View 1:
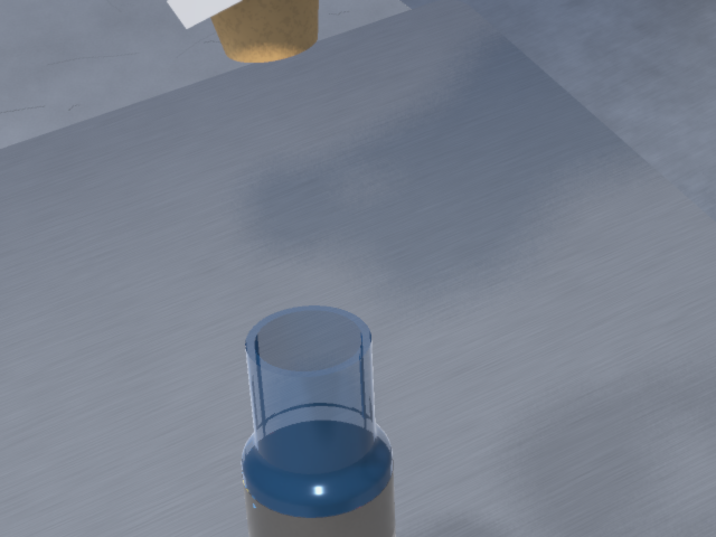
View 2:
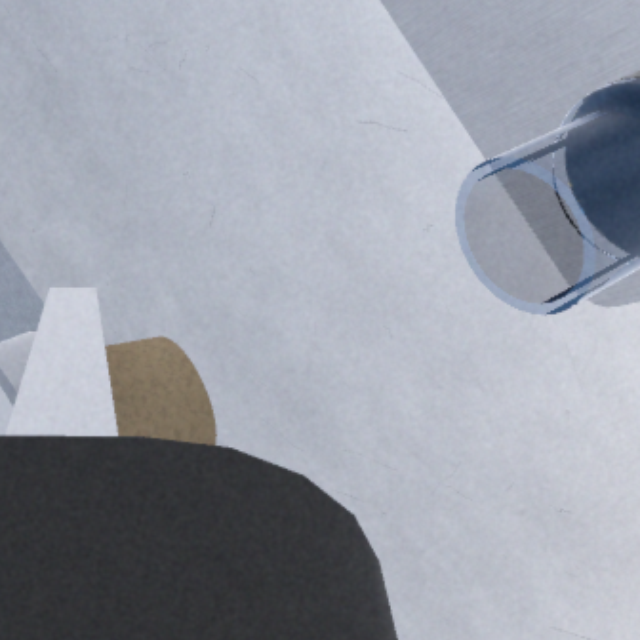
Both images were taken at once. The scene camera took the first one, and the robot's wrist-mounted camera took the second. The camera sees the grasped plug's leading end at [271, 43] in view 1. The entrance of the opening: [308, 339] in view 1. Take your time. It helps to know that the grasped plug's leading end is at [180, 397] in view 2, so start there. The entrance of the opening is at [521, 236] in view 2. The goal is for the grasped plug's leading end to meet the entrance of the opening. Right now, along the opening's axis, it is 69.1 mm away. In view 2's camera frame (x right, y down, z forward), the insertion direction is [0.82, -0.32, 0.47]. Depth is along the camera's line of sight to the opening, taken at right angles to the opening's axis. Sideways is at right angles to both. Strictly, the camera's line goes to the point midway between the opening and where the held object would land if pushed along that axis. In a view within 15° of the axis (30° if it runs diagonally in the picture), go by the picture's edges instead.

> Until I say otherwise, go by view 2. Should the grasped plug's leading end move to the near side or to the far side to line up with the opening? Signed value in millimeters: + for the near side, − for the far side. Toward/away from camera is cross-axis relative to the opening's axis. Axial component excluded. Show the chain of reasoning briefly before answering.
View 2: leading end at [180, 397], opening at [521, 236]
View 1: leading end at [271, 43], opening at [308, 339]
Let g be the gap along the axis, d the offset away from view 2's camera, and s the offset downward in view 2
s ≈ -1.2 mm
In view 2 it looks 49.9 mm out along the axis: 0.69 g + 0.72 d = 49.9
In view 1 it looks 57.1 mm out along the axis: 0.83 g - 0.26 d - 0.5 s = 57.1
Solving: g = 69.1 mm, d = 3.1 mm
Final answer: 3.1
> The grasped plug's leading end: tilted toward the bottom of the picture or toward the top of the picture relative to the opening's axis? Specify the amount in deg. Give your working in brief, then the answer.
Leading end at [180, 397]
10 mm back along its center line: [118, 423]
If it were straight, that would be at [122, 426]
The difference has a component of 4.5 px toward the top of the picture
At about 7.48 px/mm, that's 4.5 / 7.48 = 0.6 mm
Its back end leans asin(0.6 / 10) = 3° that way, so its leading end points toward the bottom of the picture
Final answer: down, 3 degrees
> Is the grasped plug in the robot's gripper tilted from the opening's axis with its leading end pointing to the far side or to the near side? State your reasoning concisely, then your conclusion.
If it were straight, the grasped plug would be seen about 62° from end-on
It's seen about 67° from end-on
Its back end leans 67 - 62 = 5° to the far side, so its leading end points to the near side
Final answer: near side
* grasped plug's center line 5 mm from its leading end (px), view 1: [266, 19]
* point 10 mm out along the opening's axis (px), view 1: [305, 301]
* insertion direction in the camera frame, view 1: [0.04, 0.85, 0.52]
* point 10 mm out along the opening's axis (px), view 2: [480, 257]
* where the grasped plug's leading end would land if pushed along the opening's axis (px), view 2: [506, 235]
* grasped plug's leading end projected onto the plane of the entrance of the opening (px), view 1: [295, 341]
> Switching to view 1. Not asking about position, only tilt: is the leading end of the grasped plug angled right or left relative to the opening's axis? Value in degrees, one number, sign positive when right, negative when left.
6
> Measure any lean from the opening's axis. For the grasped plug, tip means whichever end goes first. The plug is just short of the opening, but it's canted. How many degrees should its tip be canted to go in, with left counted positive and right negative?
+6°
